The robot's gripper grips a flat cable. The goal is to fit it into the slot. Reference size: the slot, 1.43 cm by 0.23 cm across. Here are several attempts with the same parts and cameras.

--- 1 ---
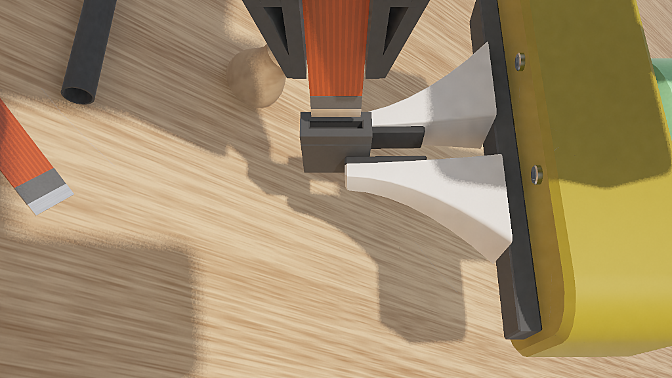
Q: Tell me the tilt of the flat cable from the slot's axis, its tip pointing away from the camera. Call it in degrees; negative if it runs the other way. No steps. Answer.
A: 0.0
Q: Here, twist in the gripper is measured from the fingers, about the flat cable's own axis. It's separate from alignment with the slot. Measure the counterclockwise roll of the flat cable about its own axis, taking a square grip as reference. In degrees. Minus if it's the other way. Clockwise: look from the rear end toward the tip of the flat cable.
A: 0.0
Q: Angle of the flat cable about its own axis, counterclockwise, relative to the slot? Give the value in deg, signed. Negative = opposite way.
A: 0.0
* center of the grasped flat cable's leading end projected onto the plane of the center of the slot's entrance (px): (335, 124)
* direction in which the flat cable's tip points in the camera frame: [0.00, 0.38, 0.92]

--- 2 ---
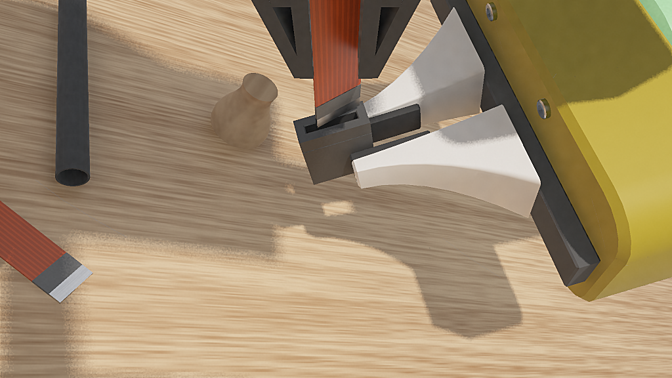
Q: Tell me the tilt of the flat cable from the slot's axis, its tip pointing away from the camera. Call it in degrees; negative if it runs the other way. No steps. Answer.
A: 5.9
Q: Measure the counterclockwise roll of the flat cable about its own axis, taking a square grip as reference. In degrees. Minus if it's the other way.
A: 31.5
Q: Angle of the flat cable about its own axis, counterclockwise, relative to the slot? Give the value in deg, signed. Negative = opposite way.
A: 16.7
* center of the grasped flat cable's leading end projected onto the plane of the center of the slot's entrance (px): (338, 119)
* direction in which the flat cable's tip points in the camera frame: [0.00, 0.38, 0.92]

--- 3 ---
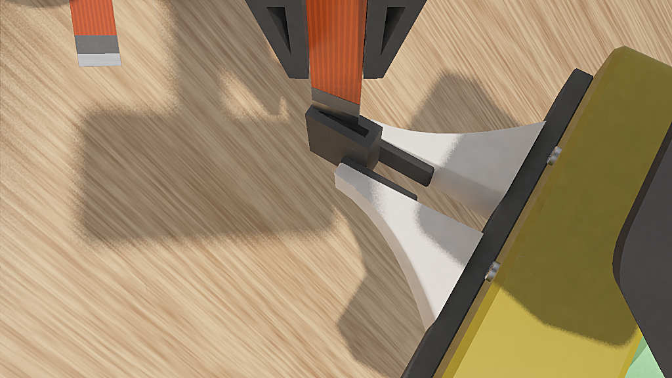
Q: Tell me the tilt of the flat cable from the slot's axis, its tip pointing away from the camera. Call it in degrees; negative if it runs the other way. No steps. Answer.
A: -2.2
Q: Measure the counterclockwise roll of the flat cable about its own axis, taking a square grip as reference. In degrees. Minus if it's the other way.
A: -23.6
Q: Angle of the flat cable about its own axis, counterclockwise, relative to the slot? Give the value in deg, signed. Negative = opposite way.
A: 8.4
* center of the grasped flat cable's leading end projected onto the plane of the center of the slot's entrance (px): (335, 116)
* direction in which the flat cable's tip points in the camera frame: [0.00, 0.38, 0.92]

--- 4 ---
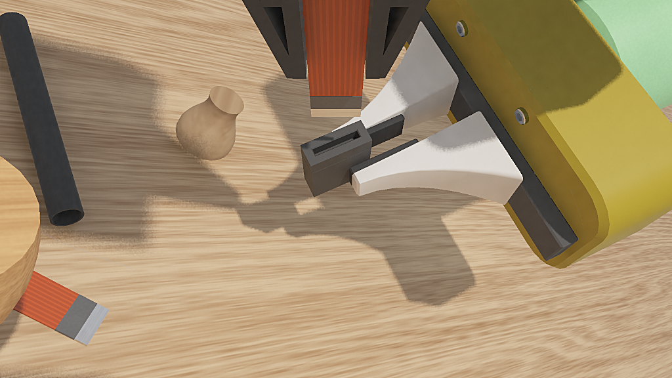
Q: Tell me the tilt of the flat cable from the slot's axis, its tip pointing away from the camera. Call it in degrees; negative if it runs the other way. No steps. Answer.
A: 0.0
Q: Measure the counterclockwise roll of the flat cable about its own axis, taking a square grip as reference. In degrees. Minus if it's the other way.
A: 0.0
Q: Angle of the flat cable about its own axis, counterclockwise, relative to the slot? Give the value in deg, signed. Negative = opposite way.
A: -25.3
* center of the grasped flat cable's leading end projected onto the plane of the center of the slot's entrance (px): (335, 143)
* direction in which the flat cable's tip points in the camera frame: [0.00, 0.38, 0.92]

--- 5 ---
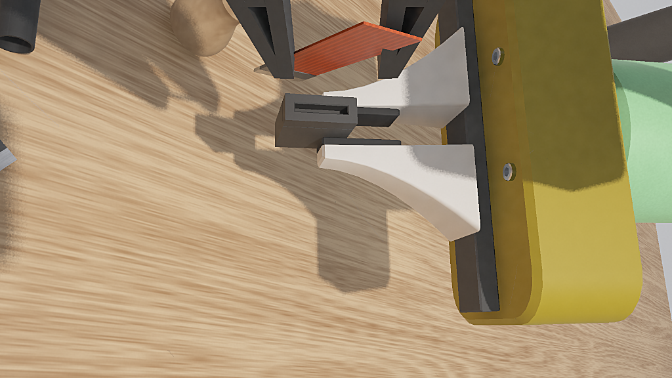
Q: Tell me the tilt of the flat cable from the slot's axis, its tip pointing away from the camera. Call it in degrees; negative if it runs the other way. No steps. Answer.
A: 6.8
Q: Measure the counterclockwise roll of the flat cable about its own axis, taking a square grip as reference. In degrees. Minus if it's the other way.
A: -6.4
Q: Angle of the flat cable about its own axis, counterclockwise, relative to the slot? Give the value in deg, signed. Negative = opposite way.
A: -2.5
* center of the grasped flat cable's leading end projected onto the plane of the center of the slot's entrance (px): (275, 79)
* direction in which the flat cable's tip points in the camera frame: [-0.49, -0.02, 0.87]

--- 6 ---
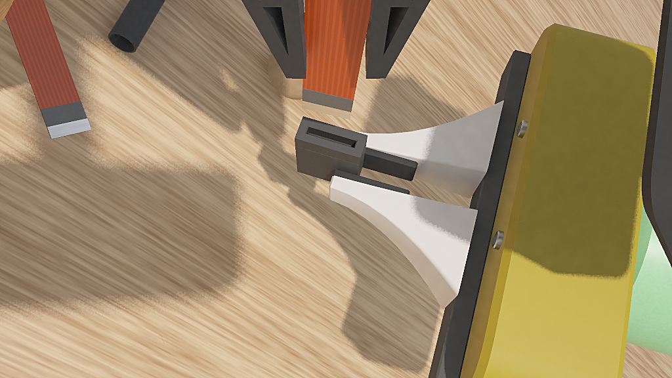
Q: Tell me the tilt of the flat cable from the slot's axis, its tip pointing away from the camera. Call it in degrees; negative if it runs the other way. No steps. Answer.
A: 0.9
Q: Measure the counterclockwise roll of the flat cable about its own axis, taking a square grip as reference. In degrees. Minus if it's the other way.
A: -12.8
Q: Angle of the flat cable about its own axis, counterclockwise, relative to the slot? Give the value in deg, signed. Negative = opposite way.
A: 4.8
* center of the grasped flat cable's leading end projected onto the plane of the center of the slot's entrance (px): (325, 135)
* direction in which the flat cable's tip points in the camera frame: [-0.07, 0.36, 0.93]

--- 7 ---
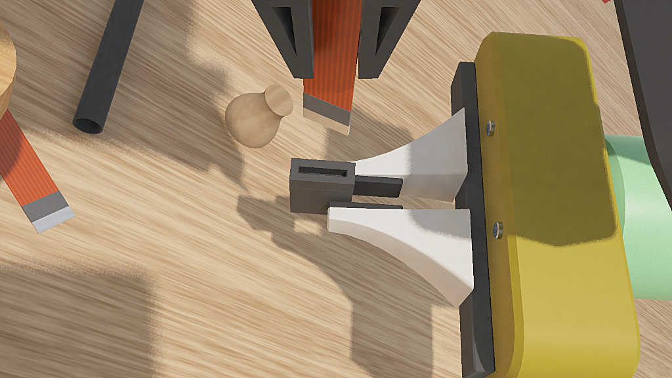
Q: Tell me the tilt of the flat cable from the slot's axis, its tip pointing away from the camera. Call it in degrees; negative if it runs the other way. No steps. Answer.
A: -2.9
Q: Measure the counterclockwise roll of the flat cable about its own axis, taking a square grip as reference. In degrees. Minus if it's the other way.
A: -25.9
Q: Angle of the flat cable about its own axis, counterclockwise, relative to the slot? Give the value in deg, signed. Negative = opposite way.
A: -22.8
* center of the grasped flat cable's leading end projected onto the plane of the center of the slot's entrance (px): (322, 170)
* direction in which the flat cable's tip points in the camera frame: [-0.05, 0.49, 0.87]

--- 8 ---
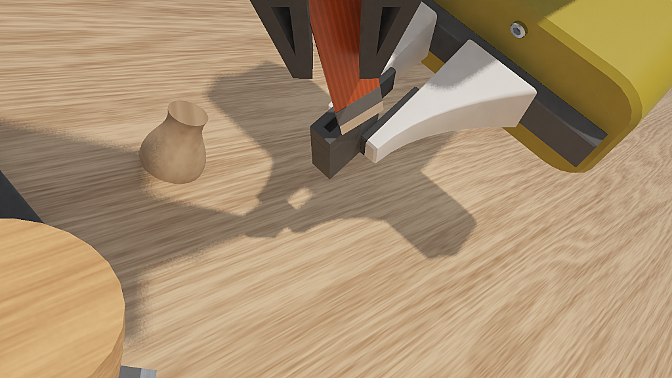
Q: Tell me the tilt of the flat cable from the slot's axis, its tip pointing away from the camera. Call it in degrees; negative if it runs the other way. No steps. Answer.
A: -4.6
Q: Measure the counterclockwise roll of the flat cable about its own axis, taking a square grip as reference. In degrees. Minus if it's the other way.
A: 31.3
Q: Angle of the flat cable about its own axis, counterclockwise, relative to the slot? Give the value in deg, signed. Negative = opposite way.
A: -13.3
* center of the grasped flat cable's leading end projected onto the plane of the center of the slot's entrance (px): (361, 125)
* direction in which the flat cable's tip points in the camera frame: [0.16, 0.45, 0.88]
